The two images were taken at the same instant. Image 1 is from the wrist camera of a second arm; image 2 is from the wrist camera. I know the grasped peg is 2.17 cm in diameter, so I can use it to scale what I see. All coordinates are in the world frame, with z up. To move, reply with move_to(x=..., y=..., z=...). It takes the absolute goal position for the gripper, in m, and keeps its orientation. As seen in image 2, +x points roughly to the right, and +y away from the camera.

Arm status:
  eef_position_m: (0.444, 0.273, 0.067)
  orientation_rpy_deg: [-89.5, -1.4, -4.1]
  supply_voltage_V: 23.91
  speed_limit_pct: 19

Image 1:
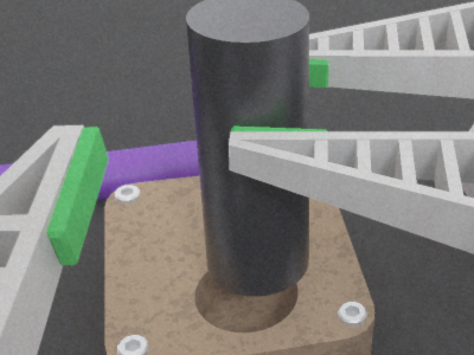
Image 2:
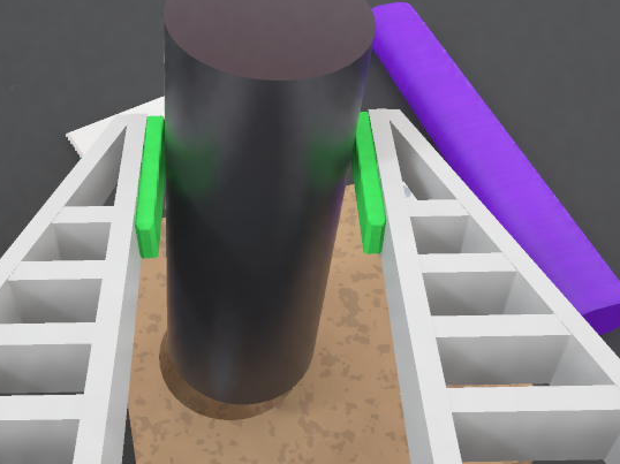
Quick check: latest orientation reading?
[-89.5, -1.4, -4.1]
